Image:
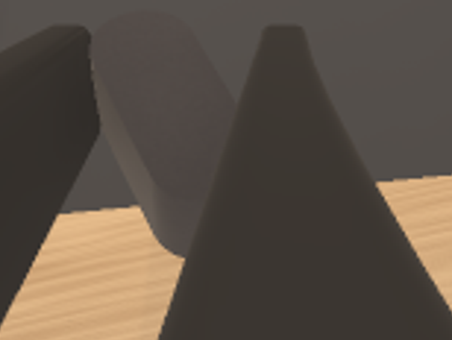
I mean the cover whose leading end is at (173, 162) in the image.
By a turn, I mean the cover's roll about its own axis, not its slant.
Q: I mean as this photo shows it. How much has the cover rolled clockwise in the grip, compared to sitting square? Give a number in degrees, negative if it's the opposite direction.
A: -30.1

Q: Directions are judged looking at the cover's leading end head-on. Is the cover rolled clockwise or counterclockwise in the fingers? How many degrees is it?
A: 30.1 deg clockwise
